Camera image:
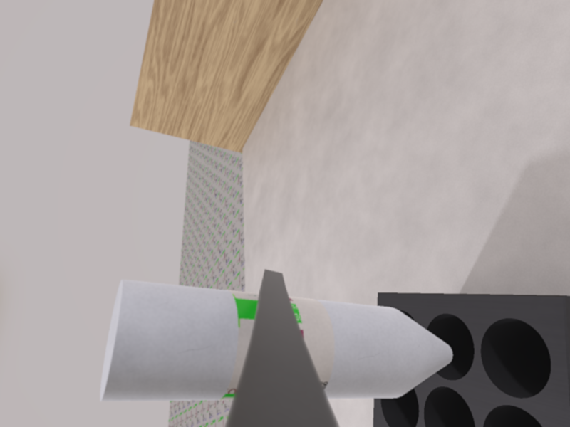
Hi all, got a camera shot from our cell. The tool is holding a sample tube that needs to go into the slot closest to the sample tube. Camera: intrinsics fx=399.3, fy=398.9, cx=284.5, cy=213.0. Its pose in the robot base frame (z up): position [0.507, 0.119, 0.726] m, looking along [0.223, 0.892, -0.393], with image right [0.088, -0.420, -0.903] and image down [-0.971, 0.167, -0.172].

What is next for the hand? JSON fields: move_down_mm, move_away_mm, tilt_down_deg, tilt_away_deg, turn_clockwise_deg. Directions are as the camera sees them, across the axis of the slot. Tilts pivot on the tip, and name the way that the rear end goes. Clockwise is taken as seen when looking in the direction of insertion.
{"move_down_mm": 0.1, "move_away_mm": 0.0, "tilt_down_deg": 0, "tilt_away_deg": 1, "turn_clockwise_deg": 0}
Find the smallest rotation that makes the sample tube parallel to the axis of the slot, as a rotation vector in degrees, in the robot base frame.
[-1, 0, 0]
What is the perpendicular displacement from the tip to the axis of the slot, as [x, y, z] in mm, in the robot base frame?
[-0.1, 0.0, 0.0]
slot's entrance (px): [512, 356]
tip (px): [444, 353]
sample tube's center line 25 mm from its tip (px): [389, 351]
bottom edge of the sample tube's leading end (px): [445, 364]
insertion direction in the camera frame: [0.90, 0.17, 0.39]
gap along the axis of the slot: 36.4 mm
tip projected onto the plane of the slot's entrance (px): [512, 356]
